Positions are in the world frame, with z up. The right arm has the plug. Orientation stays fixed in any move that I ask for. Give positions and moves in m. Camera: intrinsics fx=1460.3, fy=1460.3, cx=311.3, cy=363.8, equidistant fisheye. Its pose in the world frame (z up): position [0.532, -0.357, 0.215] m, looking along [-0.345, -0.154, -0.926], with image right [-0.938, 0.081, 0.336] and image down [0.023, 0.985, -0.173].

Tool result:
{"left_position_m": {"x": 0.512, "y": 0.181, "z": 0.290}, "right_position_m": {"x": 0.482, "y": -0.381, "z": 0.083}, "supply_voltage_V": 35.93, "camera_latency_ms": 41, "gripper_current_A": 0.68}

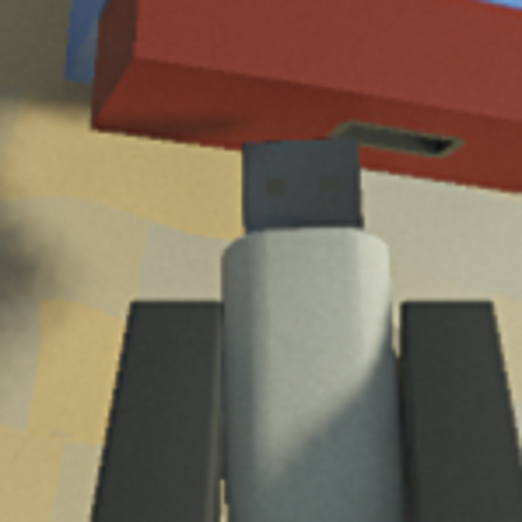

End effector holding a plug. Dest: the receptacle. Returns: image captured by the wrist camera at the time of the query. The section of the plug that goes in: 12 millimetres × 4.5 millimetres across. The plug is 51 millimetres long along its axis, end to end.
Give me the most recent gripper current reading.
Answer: 0.68 A

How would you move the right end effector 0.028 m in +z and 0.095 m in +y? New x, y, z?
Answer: {"x": 0.482, "y": -0.286, "z": 0.111}

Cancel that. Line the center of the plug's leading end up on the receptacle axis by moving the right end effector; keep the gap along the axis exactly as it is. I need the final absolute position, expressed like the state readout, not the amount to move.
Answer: {"x": 0.469, "y": -0.379, "z": 0.077}
